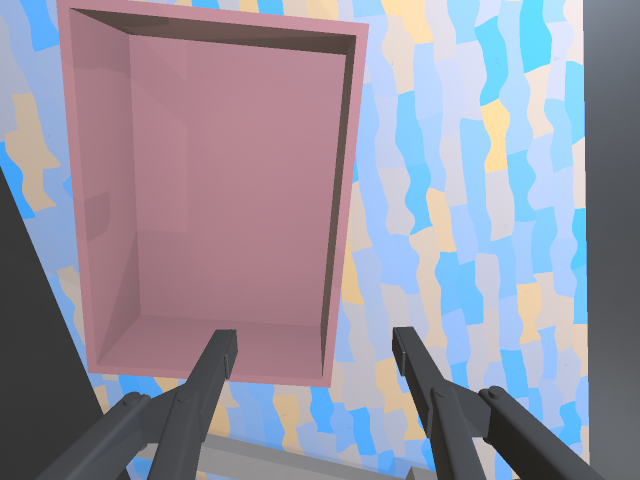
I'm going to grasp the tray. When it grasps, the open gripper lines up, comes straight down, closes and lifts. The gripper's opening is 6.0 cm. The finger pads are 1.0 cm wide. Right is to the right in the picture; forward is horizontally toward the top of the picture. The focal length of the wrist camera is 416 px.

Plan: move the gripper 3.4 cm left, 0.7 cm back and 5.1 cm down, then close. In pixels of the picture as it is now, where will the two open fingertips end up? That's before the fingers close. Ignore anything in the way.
(188, 302) and (306, 300)

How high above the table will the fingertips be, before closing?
1.6 cm

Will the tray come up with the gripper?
No

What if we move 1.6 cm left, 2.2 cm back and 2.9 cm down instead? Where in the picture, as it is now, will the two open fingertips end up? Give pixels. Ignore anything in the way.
(216, 350) and (344, 348)

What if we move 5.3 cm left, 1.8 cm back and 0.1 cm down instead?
(108, 380) and (258, 378)
